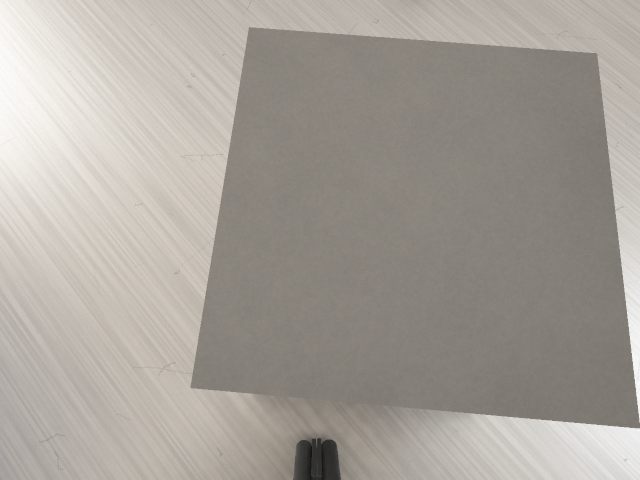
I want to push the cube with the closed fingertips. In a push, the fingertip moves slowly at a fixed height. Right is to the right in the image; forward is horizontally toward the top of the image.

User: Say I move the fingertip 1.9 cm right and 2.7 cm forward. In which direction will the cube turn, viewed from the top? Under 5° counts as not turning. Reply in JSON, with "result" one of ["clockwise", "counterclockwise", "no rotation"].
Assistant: {"result": "counterclockwise"}

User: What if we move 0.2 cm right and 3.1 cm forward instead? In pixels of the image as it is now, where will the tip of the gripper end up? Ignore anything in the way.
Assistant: (323, 342)
